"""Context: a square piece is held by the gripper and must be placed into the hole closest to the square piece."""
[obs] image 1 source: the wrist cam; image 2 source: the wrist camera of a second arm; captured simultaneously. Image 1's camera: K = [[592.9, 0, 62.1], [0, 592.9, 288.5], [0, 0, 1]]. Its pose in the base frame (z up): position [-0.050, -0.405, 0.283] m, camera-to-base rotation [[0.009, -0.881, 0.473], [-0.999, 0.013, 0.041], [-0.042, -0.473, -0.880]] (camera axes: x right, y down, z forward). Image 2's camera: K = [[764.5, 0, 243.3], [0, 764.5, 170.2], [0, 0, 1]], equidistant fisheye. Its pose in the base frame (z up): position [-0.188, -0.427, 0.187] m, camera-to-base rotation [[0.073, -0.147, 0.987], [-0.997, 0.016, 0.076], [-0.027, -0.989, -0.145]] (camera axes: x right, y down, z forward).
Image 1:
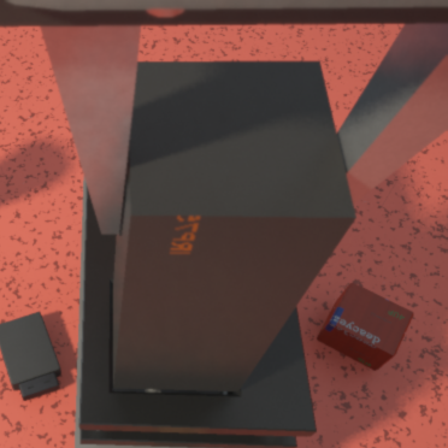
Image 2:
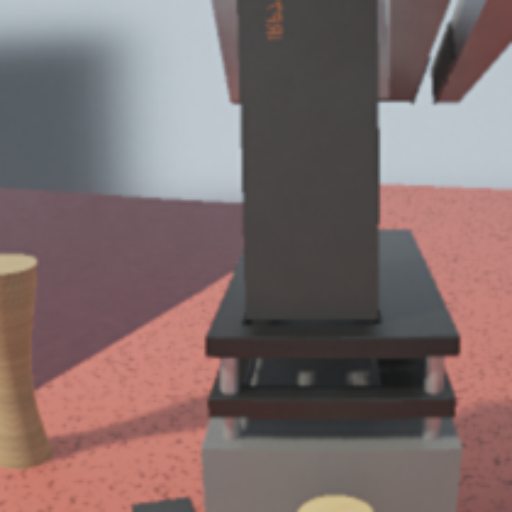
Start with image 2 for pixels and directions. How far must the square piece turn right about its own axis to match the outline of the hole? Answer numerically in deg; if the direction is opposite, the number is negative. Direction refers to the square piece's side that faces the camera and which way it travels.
0
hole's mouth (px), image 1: (172, 334)
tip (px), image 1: (172, 333)
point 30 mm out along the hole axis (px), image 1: (185, 287)
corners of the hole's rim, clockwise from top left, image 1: (112, 281), (226, 283), (237, 393), (112, 389)
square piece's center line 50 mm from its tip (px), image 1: (199, 243)
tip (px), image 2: (313, 299)
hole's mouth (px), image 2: (313, 303)
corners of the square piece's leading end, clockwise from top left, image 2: (257, 281), (371, 281), (378, 319), (245, 319)
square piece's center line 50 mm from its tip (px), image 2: (311, 126)
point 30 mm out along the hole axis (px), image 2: (312, 201)
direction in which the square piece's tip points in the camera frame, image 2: [0.03, 0.99, 0.14]
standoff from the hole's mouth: 1 mm
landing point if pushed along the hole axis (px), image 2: (313, 303)
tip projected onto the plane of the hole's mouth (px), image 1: (172, 334)
